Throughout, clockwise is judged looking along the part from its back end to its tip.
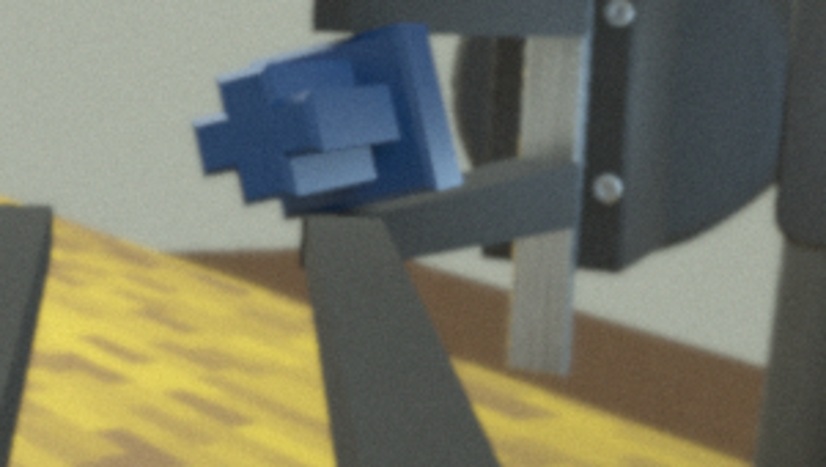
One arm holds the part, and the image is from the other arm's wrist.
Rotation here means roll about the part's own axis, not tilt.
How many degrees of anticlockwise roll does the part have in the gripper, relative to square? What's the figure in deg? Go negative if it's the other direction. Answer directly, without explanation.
-17
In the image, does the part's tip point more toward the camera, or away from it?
toward
